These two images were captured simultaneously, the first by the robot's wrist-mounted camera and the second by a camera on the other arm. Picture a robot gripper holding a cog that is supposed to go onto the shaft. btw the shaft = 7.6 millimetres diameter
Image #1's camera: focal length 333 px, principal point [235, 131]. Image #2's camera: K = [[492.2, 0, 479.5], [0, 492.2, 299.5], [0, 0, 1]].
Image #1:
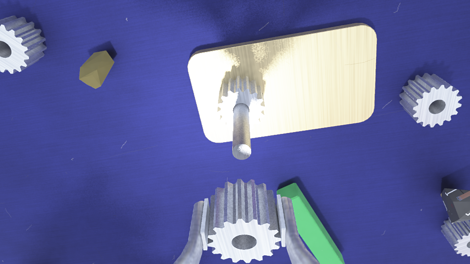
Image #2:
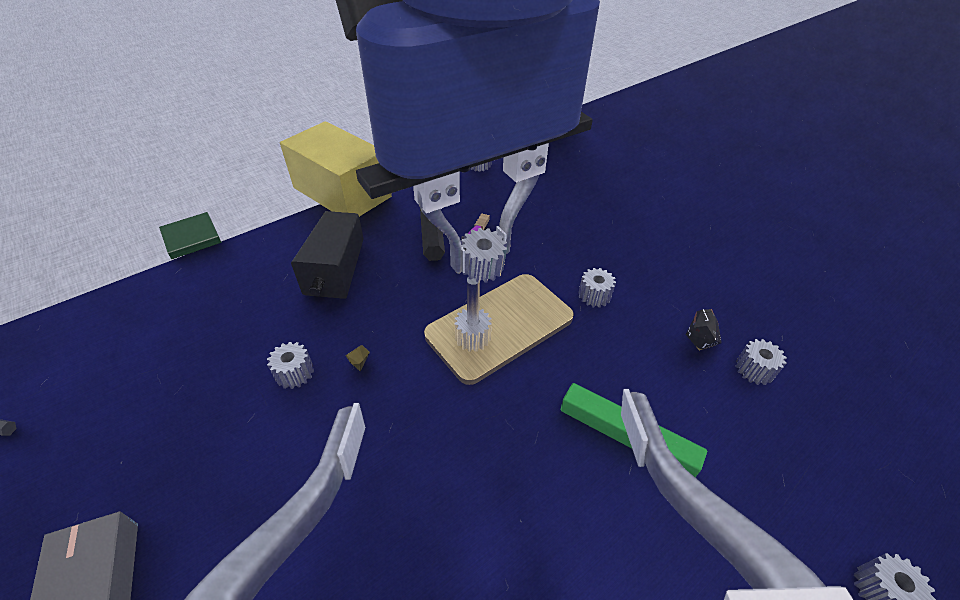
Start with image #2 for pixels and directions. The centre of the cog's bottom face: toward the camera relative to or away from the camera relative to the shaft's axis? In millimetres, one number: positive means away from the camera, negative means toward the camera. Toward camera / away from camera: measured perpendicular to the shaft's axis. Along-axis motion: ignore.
-8

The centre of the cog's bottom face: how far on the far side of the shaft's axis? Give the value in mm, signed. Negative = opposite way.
-8

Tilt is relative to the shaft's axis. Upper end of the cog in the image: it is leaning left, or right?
right

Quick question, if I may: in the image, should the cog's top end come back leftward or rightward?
It should come back 4° leftward.

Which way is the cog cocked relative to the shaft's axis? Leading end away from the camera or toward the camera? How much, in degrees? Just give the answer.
6 degrees away

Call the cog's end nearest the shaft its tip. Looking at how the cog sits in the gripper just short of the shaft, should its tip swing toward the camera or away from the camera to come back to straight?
Its tip should swing 6° toward the camera.
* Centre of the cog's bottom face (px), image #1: [243, 202]
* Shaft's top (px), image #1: [241, 151]
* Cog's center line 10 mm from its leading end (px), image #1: [243, 224]
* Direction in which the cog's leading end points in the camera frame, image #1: [0.00, -0.60, 0.80]
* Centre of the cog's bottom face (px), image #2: [481, 265]
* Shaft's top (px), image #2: [473, 279]
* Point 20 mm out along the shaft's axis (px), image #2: [473, 254]
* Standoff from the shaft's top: 19 mm
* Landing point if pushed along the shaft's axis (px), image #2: [481, 289]
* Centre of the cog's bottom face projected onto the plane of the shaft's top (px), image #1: [242, 170]
